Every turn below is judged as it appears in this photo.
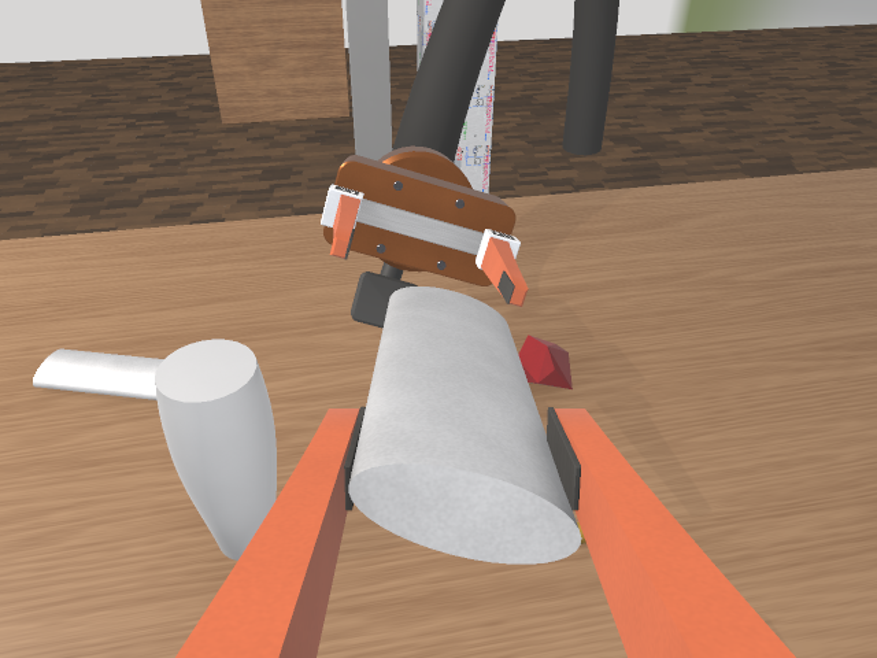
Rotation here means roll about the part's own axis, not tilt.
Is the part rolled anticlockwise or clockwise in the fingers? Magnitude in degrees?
17 degrees clockwise
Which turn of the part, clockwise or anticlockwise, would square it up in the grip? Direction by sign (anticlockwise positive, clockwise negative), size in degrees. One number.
17
